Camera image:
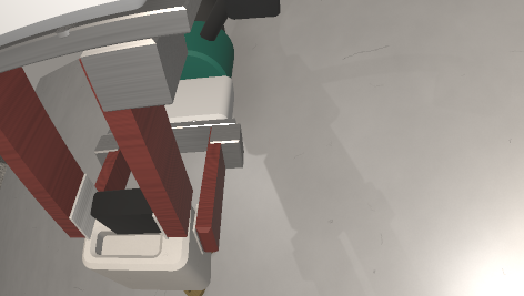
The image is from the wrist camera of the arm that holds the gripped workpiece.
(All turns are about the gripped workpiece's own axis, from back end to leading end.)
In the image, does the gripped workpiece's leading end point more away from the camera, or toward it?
away
